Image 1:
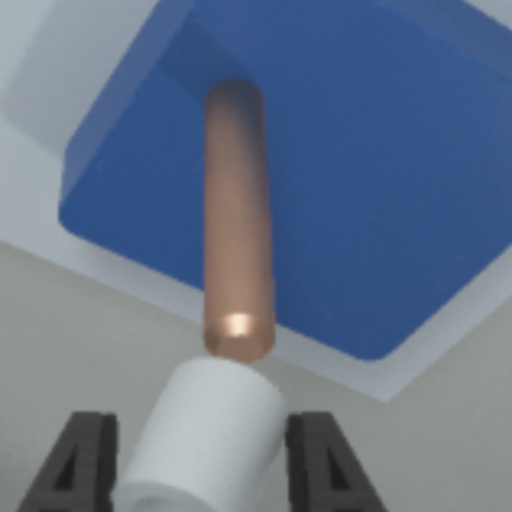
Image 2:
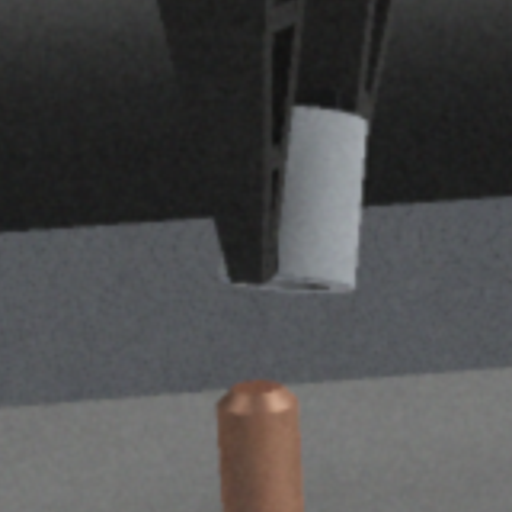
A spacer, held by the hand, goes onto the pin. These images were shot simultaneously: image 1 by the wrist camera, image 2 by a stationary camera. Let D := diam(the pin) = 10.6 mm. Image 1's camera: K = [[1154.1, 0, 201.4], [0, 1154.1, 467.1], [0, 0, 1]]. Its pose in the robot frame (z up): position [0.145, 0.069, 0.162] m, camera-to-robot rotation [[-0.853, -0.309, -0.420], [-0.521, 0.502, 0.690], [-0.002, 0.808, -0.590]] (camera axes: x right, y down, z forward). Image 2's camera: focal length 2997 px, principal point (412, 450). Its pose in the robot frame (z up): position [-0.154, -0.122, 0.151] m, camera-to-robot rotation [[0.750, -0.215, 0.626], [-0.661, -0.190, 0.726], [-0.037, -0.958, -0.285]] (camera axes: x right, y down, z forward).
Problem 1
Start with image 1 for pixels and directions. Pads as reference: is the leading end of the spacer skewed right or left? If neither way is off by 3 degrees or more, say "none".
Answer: Right
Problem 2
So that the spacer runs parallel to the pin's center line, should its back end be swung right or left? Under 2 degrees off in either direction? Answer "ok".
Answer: Right
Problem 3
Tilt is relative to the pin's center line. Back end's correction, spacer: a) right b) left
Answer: a
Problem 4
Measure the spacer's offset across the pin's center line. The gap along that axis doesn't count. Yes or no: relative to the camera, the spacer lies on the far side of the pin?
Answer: No
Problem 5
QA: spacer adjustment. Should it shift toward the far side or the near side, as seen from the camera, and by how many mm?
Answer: Far side, 4.3 mm
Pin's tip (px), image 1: (239, 350)
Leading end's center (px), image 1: (230, 401)
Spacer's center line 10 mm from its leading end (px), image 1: (204, 456)
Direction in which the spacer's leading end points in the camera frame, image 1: [0.35, -0.75, 0.55]
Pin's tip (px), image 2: (256, 387)
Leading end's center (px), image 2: (286, 284)
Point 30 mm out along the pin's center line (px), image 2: (244, 156)
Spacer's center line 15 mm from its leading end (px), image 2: (295, 167)
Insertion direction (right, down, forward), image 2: [0.04, 0.96, 0.28]
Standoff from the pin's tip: 13.2 mm
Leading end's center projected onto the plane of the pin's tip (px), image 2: (291, 385)
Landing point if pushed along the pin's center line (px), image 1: (228, 329)
